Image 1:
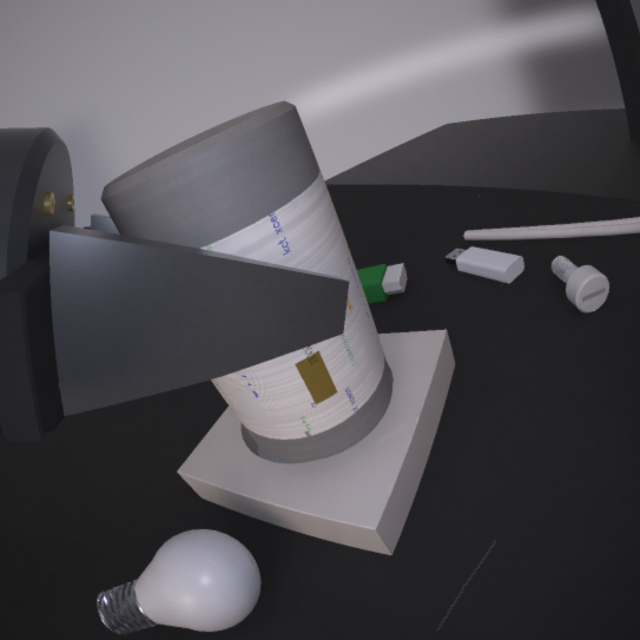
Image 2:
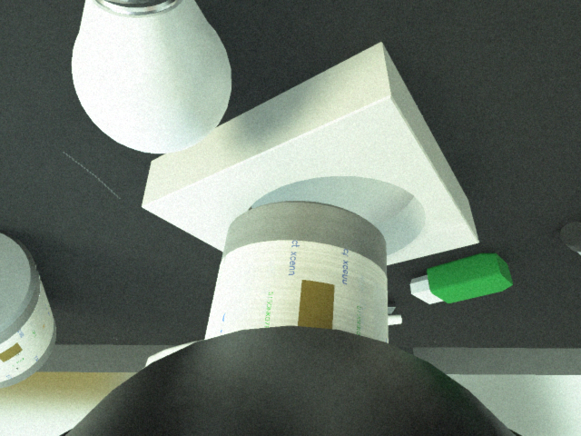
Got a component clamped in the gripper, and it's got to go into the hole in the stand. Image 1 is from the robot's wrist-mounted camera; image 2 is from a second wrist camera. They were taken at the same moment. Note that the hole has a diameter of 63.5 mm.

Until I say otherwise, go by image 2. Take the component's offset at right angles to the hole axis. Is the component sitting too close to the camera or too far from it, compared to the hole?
Too close
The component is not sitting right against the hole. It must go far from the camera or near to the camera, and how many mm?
Far from the camera, by 1.1 mm.
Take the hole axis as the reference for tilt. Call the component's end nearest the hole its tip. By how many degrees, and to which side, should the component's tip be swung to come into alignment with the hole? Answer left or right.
6 degrees, left
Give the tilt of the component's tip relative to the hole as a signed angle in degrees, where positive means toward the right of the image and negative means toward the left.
+6°
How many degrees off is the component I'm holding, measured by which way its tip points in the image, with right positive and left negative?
6°
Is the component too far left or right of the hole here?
left
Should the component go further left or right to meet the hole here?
right
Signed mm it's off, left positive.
9.4 mm
